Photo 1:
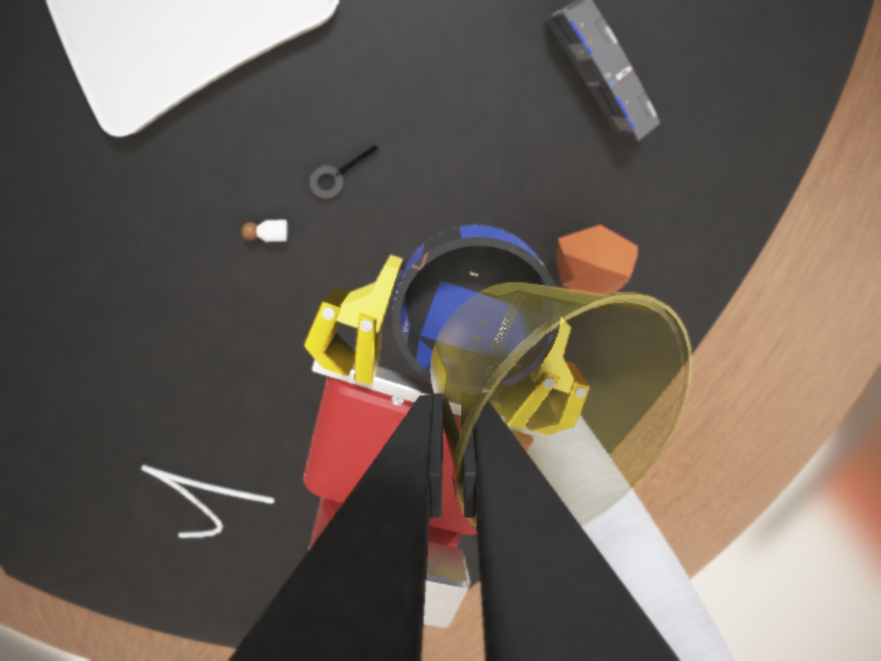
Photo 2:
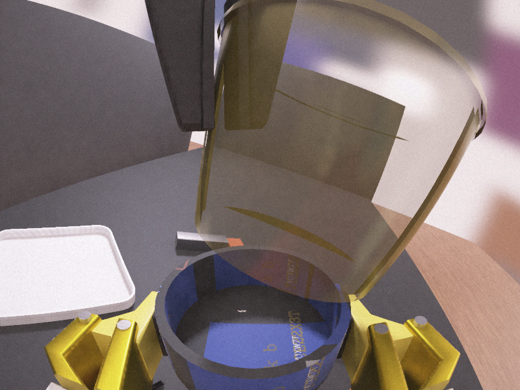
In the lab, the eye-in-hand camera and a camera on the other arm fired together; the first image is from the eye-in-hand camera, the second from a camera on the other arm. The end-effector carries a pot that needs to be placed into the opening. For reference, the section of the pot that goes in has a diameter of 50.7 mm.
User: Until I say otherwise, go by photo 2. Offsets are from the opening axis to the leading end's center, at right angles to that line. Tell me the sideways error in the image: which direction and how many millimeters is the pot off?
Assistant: Right, 9 mm
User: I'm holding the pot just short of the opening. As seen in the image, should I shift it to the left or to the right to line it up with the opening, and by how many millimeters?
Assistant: To the left, 9 mm
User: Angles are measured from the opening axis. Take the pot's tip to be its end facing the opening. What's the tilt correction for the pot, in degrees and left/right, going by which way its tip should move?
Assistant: 19° right
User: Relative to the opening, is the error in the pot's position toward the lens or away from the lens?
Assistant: Toward the lens
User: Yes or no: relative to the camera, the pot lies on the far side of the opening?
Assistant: No
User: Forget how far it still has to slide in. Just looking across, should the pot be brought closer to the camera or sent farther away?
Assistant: farther away
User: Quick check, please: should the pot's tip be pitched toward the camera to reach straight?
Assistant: No
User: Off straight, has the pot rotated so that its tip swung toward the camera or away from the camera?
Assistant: Toward the camera
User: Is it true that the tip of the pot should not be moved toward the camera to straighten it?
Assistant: Yes
